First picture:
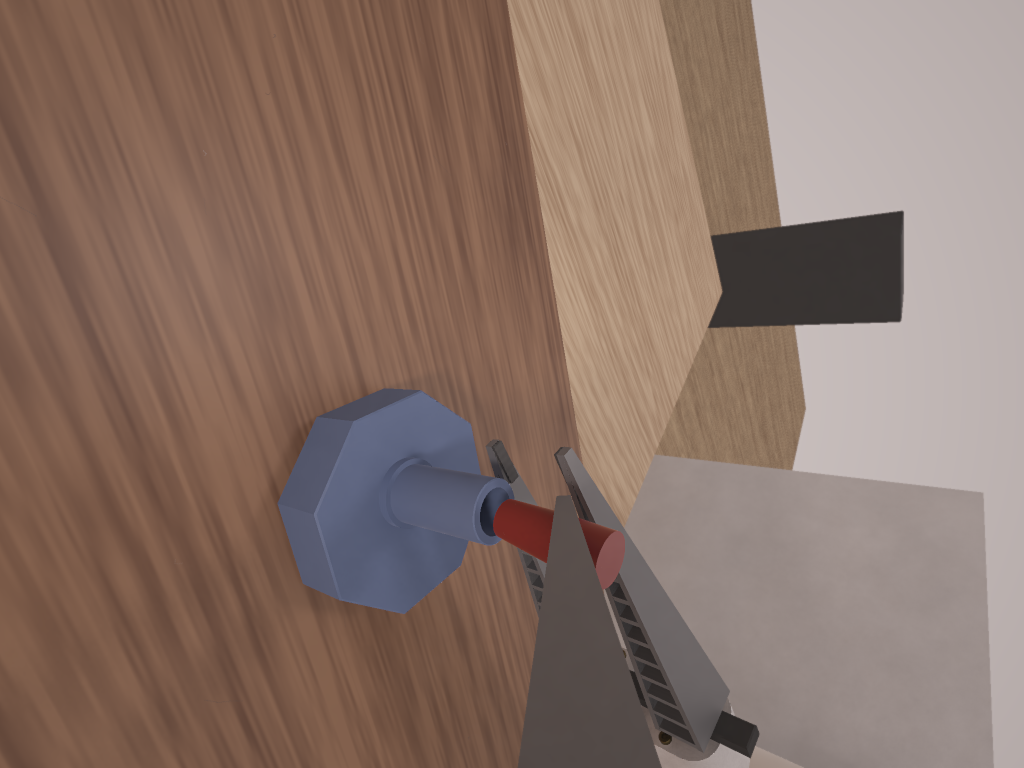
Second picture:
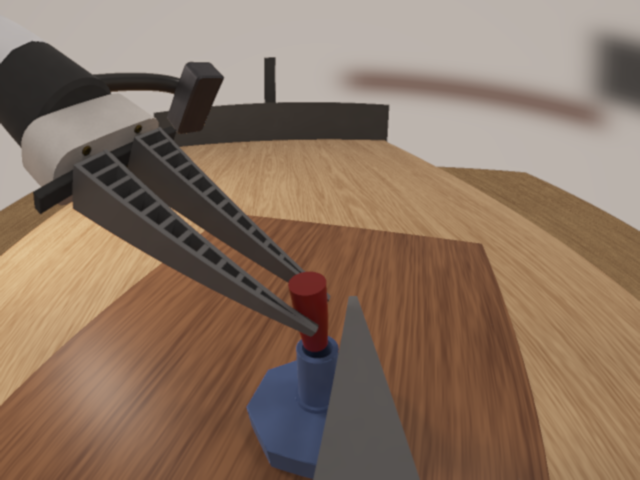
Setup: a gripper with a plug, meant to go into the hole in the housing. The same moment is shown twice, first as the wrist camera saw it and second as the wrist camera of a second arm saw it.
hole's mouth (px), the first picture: (495,511)
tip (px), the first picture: (506,518)
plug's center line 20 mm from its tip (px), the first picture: (557,538)
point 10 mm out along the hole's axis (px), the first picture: (520,517)
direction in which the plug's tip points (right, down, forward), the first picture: [-0.77, -0.15, 0.62]
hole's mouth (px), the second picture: (317,347)
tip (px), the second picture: (315,342)
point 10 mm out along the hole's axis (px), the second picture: (317,333)
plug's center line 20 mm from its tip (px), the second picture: (311,313)
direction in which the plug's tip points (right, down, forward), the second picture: [0.08, 0.86, 0.51]
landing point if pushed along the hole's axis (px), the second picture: (315,348)
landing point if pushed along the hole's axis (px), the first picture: (494,515)

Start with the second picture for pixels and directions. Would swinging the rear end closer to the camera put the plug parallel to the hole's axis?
no

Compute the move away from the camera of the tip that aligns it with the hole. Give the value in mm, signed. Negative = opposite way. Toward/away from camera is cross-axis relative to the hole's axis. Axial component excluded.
0.8

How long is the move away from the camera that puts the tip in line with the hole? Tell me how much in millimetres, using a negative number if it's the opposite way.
0.8

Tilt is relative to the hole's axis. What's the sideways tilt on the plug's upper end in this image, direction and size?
Left, 5°

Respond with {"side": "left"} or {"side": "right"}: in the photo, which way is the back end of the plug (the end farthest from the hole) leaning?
{"side": "left"}

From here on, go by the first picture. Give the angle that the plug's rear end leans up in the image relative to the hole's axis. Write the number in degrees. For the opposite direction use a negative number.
-7

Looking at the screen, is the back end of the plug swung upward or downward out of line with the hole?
downward
